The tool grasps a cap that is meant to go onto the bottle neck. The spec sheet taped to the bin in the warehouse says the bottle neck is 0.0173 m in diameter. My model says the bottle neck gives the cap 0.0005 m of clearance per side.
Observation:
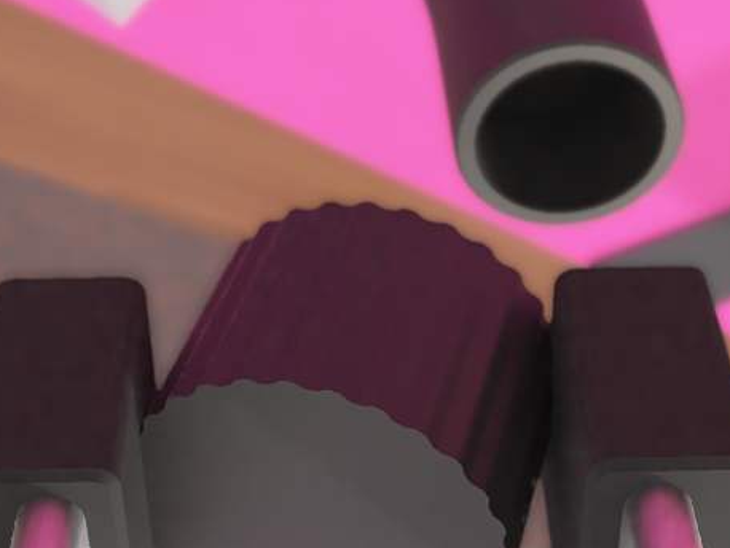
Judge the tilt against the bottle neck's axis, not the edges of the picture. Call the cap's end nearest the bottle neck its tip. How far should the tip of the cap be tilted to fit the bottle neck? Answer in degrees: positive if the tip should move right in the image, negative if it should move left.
-19°
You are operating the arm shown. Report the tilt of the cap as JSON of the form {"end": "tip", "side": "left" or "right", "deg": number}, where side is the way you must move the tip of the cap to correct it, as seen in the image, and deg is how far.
{"end": "tip", "side": "left", "deg": 19}
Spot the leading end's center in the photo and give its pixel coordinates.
(387, 342)
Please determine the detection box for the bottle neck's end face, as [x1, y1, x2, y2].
[453, 42, 687, 228]
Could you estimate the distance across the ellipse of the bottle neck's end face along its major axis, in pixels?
236 px
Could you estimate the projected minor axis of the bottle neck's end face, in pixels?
183 px
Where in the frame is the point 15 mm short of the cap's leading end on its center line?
(316, 521)
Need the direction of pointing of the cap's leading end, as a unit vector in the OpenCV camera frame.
[0.29, -0.56, 0.78]
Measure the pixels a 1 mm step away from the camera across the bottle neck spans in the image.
10.7
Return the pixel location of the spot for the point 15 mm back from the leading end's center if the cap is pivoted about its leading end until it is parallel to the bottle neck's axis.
(405, 530)
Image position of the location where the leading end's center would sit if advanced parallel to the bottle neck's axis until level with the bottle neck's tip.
(368, 155)
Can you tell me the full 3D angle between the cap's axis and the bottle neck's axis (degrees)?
19°
